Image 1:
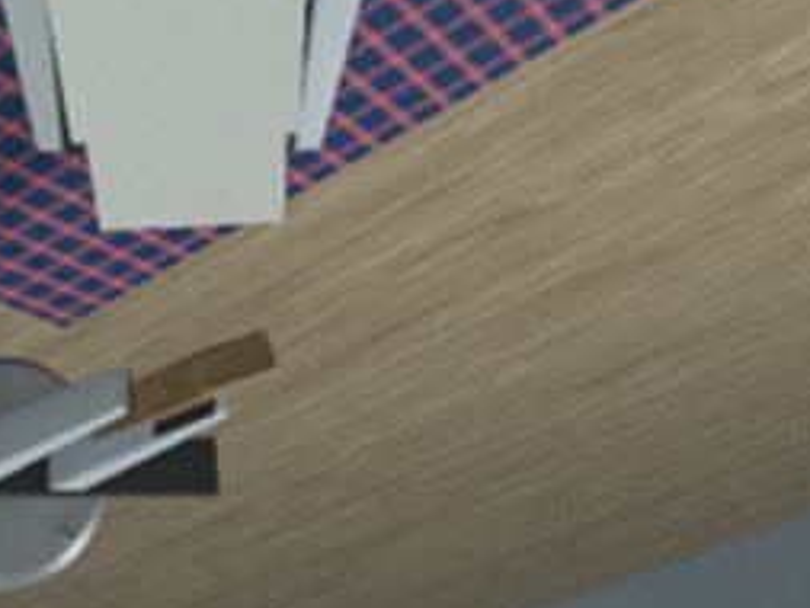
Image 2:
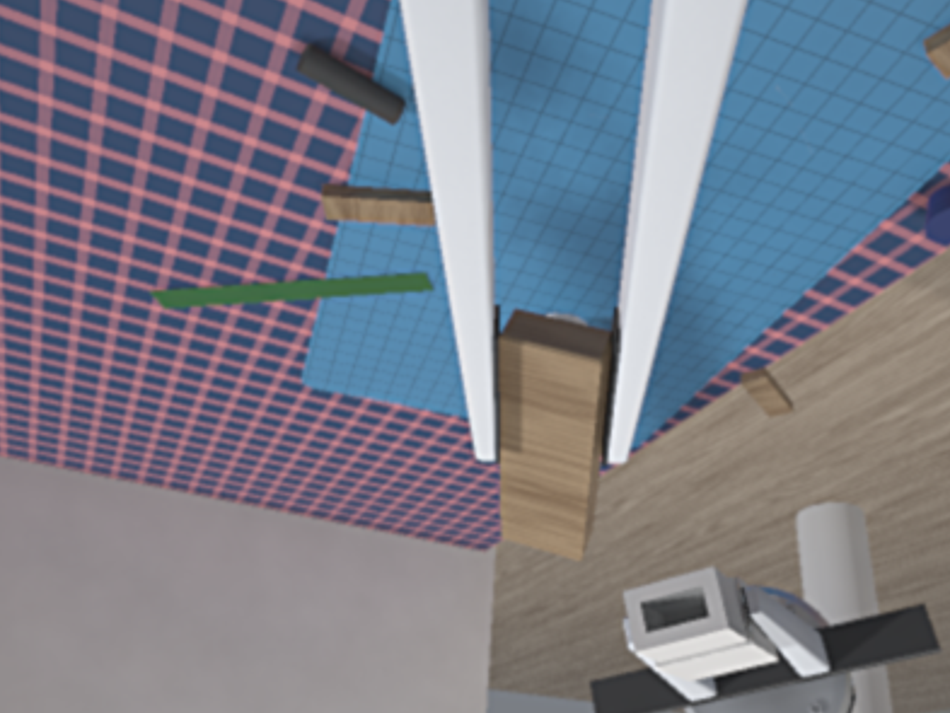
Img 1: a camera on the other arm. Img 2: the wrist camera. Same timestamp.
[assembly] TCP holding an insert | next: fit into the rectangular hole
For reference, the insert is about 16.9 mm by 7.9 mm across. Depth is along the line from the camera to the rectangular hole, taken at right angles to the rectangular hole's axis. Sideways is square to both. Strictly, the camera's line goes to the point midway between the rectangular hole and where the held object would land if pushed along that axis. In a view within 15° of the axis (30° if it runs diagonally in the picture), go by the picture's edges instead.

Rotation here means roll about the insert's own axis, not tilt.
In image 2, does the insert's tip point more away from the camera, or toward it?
Away

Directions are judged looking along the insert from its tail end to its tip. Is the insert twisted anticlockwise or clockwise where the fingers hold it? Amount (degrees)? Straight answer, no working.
18 degrees clockwise

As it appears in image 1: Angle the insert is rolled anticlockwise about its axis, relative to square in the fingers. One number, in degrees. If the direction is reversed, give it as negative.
18
